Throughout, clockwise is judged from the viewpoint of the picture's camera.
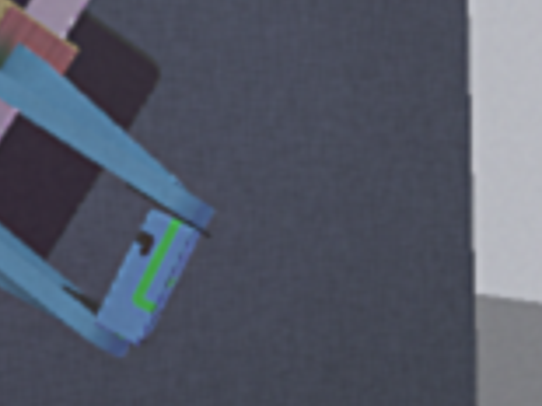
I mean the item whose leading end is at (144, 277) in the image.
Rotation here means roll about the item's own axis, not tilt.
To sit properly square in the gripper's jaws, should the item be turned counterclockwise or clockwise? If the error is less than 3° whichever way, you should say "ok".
clockwise
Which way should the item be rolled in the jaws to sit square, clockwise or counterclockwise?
clockwise
